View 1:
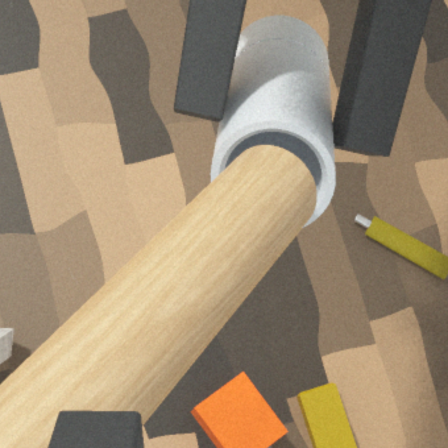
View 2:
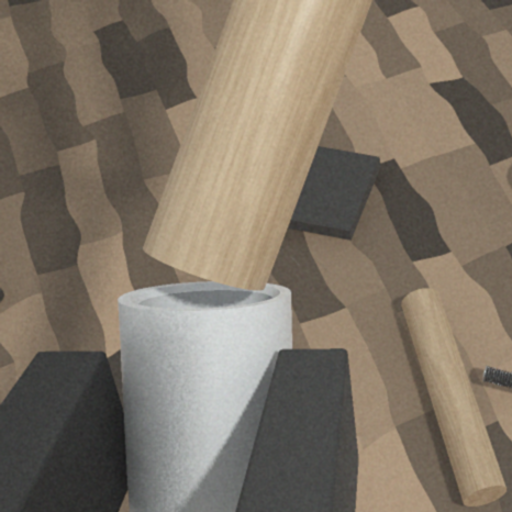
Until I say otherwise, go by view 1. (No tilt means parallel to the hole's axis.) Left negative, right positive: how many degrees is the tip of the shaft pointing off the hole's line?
21°

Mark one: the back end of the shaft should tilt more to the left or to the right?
right

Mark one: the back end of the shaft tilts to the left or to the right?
left

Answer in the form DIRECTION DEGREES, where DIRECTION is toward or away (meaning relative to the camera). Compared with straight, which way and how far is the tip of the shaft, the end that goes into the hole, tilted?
toward 2

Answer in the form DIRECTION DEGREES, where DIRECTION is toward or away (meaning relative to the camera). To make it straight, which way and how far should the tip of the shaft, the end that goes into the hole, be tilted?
away 2
